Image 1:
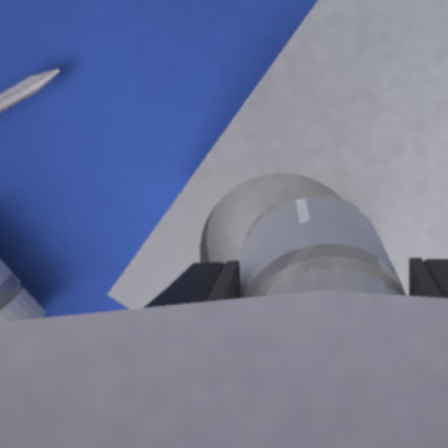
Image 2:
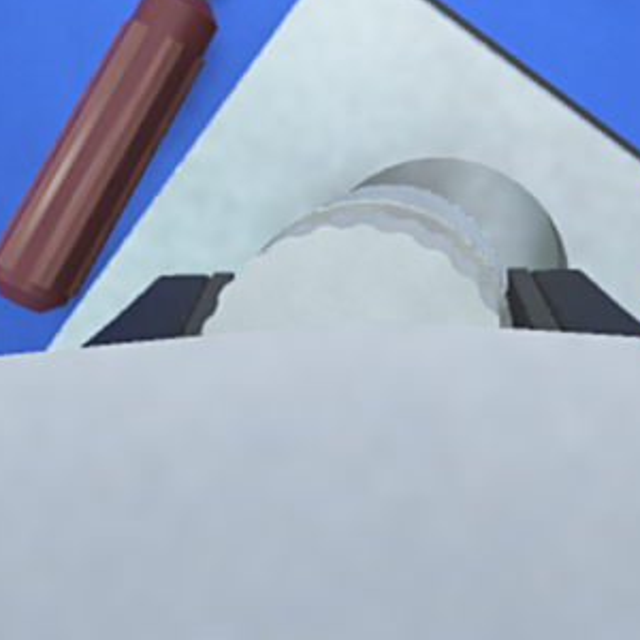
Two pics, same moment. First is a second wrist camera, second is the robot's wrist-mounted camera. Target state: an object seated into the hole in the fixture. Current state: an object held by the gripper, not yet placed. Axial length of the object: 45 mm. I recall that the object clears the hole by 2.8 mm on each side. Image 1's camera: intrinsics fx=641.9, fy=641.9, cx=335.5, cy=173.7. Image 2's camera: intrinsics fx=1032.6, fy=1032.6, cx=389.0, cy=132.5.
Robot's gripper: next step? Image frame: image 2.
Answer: Swing the object's tail end 4 deg right and 9 deg away from the camera, pivoting on its leading end. Move the object 6.0 mm right. Then slide it straight in.
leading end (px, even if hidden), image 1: (310, 254)
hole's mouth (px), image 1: (282, 253)
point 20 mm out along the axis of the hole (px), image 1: (278, 286)
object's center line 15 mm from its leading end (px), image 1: (317, 289)
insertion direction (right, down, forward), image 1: [-0.05, -0.16, 0.99]
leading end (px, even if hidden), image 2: (393, 294)
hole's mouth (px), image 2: (438, 286)
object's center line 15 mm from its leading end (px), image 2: (382, 316)
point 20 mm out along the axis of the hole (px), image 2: (445, 340)
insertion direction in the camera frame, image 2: [0.01, -0.16, 0.99]
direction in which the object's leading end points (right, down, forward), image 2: [0.08, -0.01, 1.00]
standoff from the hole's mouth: 2.1 mm
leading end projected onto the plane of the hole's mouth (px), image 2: (393, 289)
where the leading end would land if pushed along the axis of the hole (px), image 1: (310, 251)

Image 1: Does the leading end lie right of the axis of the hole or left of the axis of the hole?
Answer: right

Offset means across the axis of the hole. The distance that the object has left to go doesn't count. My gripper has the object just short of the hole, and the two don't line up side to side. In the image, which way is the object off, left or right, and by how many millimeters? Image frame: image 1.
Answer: Right, 5.9 mm
